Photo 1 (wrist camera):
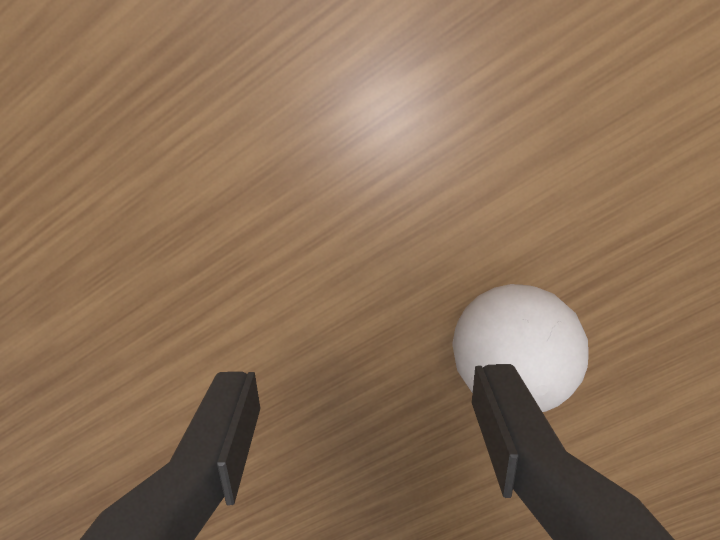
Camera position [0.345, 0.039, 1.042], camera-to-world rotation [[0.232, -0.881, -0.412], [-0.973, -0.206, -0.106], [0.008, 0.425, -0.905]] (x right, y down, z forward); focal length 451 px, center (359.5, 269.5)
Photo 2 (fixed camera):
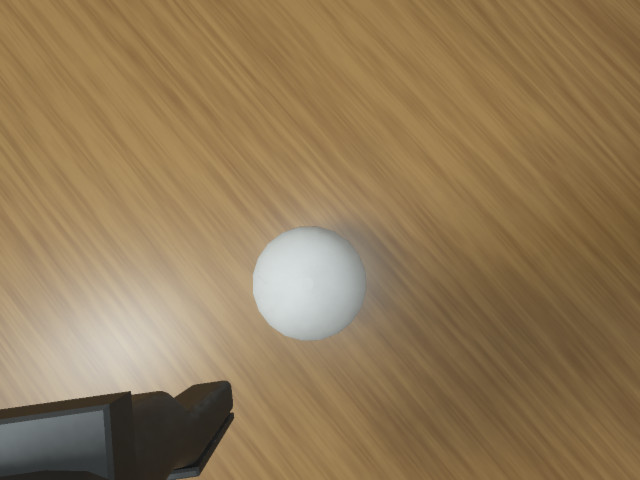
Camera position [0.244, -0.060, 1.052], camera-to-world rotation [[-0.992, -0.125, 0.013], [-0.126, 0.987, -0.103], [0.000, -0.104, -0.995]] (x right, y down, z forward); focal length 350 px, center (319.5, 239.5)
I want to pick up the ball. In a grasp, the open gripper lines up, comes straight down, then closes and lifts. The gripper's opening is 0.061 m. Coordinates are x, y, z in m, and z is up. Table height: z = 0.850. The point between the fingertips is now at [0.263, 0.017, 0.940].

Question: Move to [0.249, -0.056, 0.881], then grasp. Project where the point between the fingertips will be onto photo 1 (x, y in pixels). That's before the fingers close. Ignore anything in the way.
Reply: [519, 352]

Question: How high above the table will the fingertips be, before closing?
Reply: 0.031 m

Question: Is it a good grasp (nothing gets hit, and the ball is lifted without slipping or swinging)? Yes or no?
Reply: Yes

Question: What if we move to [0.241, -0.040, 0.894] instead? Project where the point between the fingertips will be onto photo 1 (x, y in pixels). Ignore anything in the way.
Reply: [485, 379]

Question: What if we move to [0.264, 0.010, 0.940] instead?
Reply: [390, 390]

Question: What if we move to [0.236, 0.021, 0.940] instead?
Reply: [333, 452]
